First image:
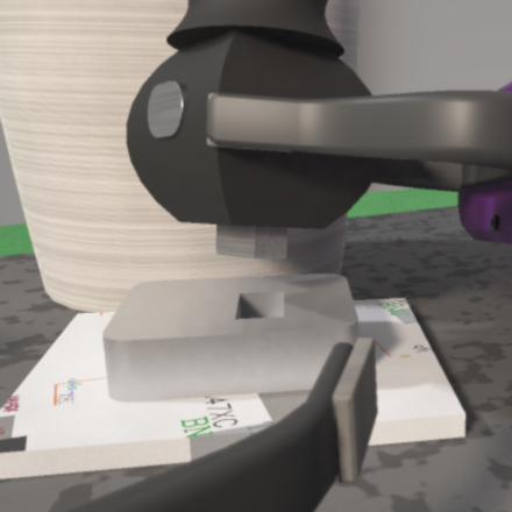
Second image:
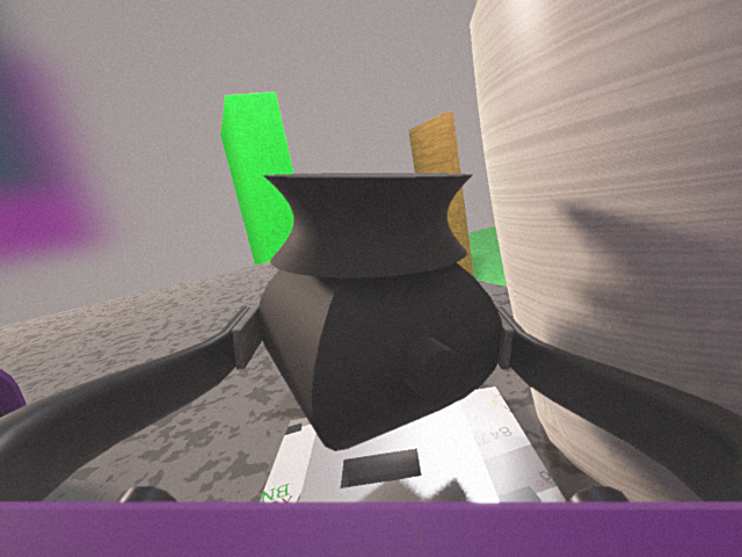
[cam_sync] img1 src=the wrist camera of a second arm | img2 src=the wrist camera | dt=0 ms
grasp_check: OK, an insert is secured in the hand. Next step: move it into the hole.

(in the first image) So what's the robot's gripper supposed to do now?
Swing the insert's tail end 5 degrees left and 10 degrees closer to the camera, pivoting on its tip. Roll it 30 degrees clockwise, as seen from its tail end. Move the insert 1.9 mm right. Then push it straight in.

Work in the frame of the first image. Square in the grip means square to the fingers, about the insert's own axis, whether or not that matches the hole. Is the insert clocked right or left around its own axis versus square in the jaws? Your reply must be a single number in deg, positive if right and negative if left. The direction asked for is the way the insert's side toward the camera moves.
+30

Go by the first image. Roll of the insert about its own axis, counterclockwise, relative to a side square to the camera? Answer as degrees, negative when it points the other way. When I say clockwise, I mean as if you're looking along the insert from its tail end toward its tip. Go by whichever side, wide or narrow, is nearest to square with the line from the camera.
+28

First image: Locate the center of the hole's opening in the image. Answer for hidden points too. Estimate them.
x=260, y=304

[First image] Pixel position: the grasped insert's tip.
x=250, y=256

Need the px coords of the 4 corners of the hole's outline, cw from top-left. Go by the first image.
x=239, y=293, x=283, y=291, x=284, y=316, x=235, y=319

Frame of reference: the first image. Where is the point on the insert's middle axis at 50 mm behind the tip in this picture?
x=255, y=56

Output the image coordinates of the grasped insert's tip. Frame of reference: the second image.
x=373, y=425

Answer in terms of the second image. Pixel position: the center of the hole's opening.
x=380, y=467

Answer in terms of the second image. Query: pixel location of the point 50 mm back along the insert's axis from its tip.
x=373, y=261

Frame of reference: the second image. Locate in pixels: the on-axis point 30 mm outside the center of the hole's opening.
x=361, y=376

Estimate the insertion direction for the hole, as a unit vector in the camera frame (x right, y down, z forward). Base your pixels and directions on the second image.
[0.18, 0.96, 0.22]

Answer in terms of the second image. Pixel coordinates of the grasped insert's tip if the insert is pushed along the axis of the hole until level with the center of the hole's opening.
x=380, y=462

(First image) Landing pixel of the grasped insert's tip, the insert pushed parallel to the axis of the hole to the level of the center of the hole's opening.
x=253, y=304

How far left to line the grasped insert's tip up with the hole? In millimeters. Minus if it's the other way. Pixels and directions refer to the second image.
+0.4
